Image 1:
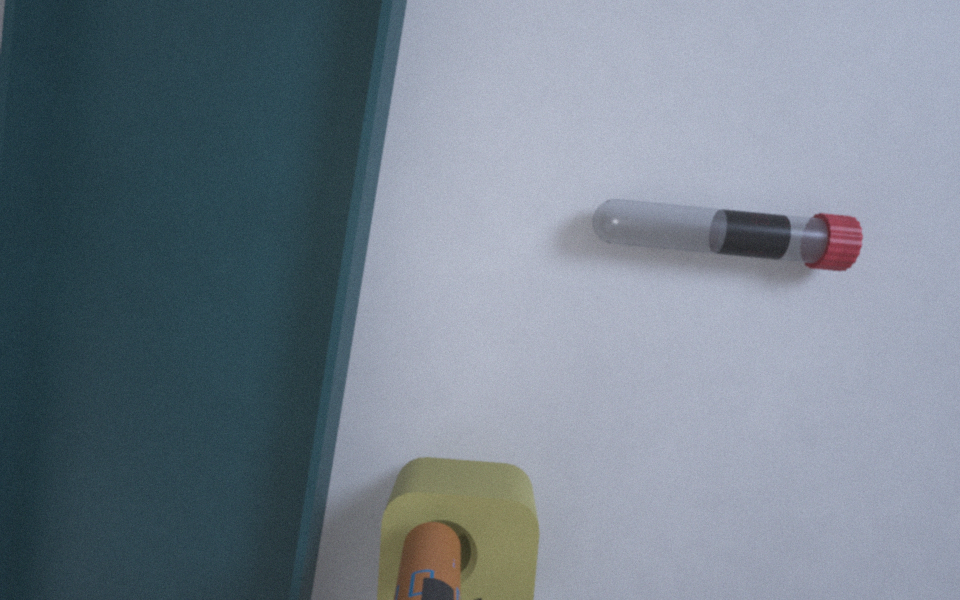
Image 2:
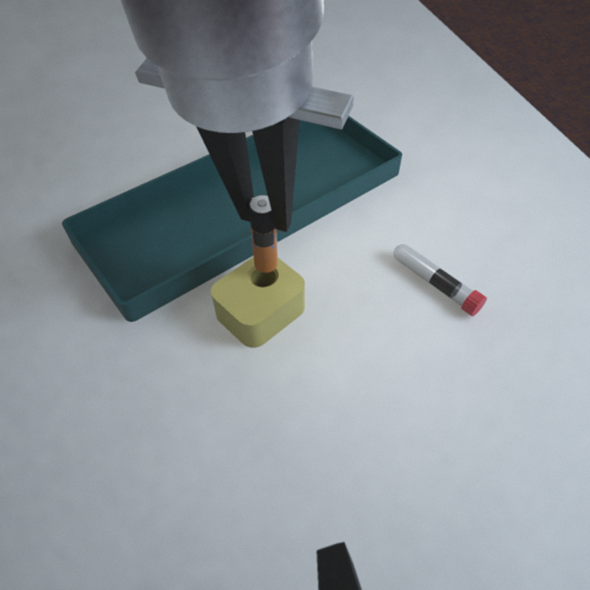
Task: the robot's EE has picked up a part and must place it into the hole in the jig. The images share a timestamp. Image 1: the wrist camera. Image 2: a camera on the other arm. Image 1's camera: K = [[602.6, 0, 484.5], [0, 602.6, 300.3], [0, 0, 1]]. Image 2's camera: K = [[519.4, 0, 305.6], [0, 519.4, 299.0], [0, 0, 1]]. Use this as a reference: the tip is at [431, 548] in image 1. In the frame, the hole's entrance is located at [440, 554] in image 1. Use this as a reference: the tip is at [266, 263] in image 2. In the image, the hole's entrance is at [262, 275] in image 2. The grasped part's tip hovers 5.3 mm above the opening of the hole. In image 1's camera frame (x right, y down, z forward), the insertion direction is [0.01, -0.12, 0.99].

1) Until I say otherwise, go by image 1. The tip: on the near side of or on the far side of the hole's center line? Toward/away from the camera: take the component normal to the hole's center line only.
near side
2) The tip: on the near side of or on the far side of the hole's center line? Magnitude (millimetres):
near side, 4.5 mm
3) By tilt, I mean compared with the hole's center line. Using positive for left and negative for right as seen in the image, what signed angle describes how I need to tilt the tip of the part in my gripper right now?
-3°
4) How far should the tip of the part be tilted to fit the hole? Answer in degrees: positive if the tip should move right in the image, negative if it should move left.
+3°
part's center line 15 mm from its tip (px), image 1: [428, 584]
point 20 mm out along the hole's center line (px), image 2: [260, 252]
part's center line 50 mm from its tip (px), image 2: [262, 204]
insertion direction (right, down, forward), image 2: [0.00, 0.61, 0.79]
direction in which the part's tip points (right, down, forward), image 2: [-0.02, 0.57, 0.82]
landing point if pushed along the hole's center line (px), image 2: [266, 269]
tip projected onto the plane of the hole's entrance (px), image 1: [433, 537]
